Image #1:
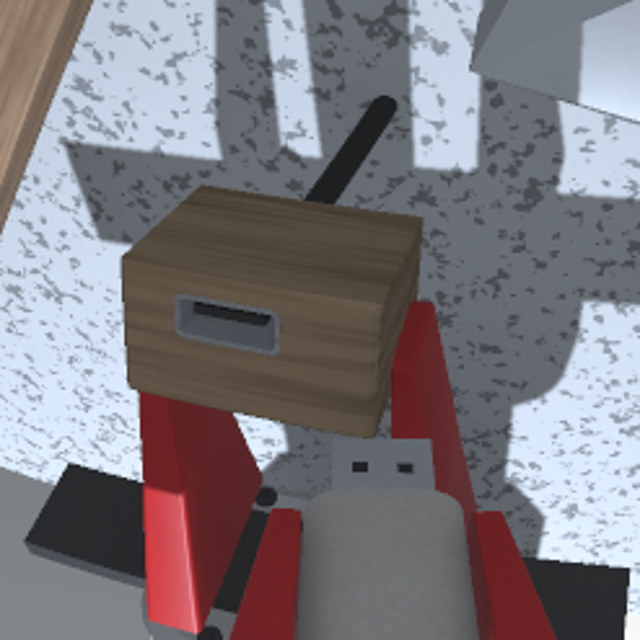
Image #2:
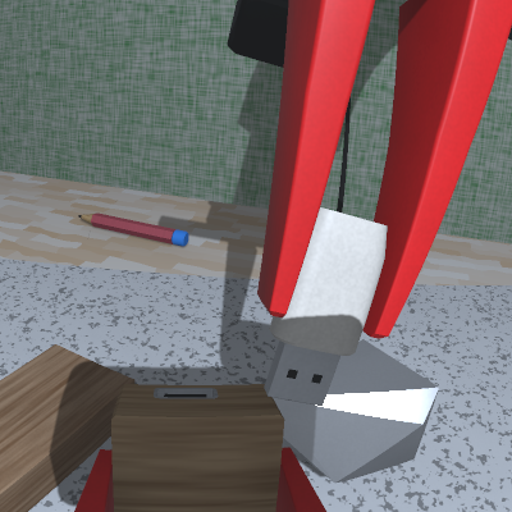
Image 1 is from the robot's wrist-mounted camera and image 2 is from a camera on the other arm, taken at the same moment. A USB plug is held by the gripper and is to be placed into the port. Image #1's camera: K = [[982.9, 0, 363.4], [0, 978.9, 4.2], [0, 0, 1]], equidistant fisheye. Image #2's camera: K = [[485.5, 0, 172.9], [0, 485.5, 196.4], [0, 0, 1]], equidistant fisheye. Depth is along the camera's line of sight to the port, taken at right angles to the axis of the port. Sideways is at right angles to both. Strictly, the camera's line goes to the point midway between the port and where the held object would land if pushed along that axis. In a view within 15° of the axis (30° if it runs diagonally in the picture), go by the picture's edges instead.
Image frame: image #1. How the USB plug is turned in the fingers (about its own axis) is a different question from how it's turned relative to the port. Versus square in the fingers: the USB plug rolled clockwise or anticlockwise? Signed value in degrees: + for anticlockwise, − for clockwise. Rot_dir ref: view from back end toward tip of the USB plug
0
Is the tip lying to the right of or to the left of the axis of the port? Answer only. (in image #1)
Right
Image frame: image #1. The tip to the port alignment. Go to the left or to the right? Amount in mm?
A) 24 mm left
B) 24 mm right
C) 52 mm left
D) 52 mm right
A
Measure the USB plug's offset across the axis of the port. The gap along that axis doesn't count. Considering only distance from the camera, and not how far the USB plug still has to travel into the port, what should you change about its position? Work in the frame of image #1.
Move it closer to the camera
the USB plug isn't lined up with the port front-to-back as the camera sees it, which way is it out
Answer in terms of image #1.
back, away from the camera
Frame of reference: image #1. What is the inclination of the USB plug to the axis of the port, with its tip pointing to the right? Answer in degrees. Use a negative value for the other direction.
-15
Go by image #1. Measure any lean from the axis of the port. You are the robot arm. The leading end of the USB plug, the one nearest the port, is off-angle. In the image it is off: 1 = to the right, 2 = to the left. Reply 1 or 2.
2
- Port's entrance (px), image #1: [226, 324]
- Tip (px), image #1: [380, 450]
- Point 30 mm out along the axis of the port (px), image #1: [121, 460]
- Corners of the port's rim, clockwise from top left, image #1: [179, 297], [274, 315], [274, 351], [180, 332]
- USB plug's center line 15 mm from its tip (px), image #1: [383, 535]
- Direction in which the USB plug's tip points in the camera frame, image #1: [-0.01, -0.26, 0.97]
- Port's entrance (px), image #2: [185, 393]
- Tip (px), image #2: [292, 397]
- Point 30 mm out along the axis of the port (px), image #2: [187, 261]
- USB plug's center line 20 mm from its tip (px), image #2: [324, 305]
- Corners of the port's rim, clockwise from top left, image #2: [157, 388], [213, 389], [215, 397], [156, 397]
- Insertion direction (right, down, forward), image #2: [-0.01, 1.00, -0.04]
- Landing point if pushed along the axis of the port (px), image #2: [291, 412]
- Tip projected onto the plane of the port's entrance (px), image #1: [386, 435]
